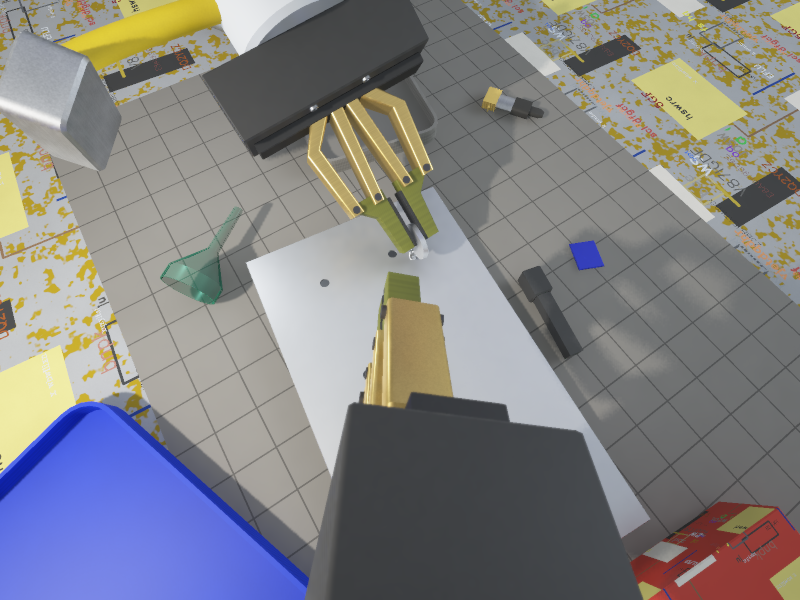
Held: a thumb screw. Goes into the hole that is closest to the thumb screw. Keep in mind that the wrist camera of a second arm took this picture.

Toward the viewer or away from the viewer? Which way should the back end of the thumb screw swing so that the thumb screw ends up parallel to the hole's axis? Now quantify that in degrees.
toward, 4 degrees
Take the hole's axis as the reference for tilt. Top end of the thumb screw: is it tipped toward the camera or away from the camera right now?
away
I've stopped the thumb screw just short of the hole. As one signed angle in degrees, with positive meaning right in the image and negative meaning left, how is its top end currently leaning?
5°
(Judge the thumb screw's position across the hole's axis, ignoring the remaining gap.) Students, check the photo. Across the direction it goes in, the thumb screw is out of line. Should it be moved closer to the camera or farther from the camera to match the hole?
Farther
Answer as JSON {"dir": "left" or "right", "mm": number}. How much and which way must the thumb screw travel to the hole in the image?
{"dir": "left", "mm": 14.1}
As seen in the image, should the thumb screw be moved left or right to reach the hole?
Left
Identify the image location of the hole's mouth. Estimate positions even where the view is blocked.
[392, 253]
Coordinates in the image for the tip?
[412, 256]
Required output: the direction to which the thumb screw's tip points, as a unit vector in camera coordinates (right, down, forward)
[-0.11, 0.45, 0.88]
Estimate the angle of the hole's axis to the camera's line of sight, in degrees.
30 degrees
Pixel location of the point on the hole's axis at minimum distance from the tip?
[392, 252]
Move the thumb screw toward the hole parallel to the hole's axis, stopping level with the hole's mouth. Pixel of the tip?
[412, 258]
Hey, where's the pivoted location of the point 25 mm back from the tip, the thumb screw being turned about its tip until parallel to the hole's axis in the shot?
[414, 237]
